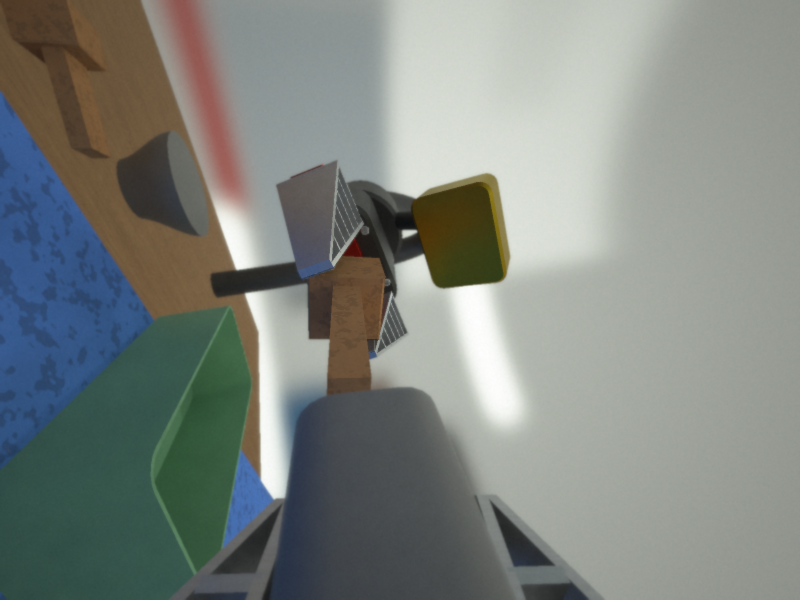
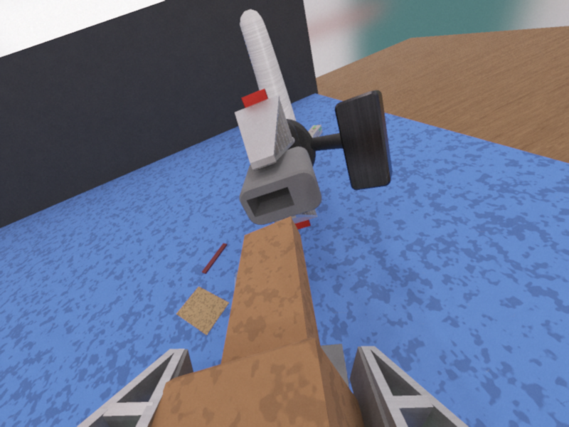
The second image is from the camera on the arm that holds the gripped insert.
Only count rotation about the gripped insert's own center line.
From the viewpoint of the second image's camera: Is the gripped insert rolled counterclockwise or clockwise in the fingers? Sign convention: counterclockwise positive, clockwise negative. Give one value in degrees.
26
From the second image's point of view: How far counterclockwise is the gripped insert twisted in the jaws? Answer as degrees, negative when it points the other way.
26
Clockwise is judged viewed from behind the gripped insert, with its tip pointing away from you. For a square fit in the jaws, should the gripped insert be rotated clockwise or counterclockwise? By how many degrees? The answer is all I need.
clockwise, 26 degrees
